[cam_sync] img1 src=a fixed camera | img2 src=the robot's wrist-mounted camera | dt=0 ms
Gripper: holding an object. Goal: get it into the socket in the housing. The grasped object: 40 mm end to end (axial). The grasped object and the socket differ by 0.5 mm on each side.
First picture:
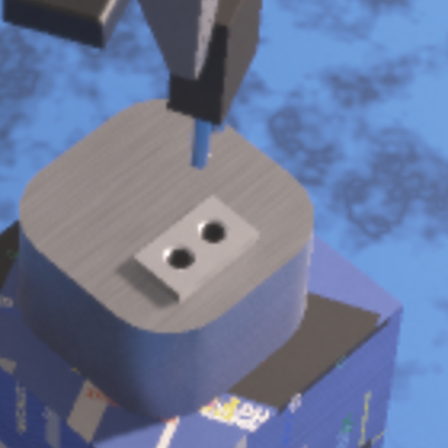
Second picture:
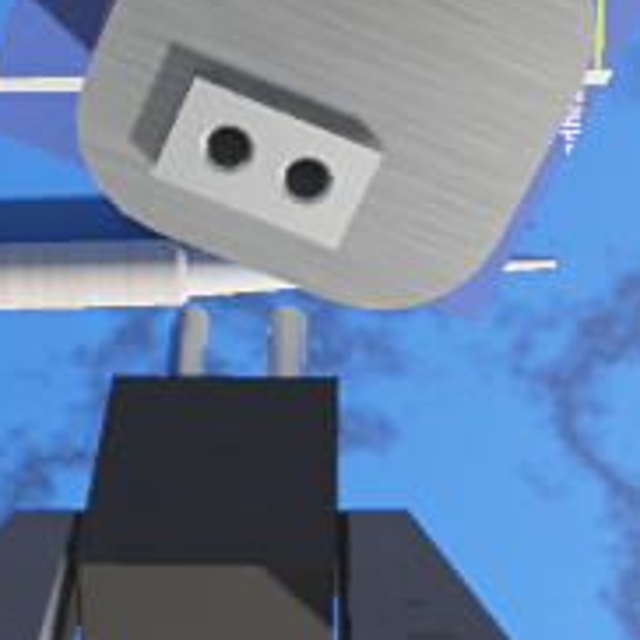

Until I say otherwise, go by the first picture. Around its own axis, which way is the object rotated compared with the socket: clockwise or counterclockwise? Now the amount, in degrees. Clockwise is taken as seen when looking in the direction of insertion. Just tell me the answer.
Counterclockwise, 24 deg
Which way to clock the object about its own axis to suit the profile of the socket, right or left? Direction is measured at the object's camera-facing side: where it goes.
Left
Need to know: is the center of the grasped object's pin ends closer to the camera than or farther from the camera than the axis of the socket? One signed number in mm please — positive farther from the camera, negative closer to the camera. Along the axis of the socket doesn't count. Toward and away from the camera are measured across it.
-1.2
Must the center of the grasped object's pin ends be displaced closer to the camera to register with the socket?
No
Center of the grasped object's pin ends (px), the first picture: (207,143)
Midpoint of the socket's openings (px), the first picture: (196,244)
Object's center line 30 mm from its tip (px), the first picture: (217,21)
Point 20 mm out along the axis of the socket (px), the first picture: (201,169)
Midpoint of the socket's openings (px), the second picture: (266,164)
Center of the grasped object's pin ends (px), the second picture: (239,321)
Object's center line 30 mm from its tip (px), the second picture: (215,534)
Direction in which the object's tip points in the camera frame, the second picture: [0.02, -0.45, 0.89]
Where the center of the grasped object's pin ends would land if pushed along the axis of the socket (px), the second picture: (256,173)
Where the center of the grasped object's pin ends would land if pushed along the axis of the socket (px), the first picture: (199,249)
